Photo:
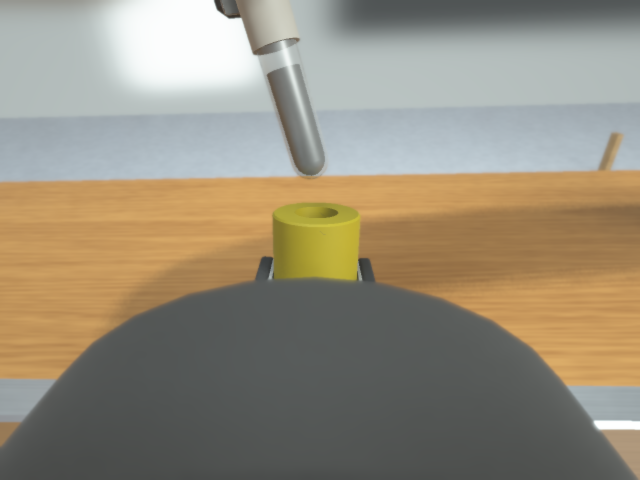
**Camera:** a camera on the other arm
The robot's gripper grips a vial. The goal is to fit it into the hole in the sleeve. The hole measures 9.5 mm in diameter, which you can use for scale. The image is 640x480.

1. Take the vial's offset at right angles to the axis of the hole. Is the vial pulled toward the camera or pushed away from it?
pushed
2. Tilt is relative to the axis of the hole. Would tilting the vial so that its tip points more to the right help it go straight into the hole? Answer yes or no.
no
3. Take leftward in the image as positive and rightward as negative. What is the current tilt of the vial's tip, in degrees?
-17°
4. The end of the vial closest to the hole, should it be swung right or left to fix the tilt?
It should be swung left.
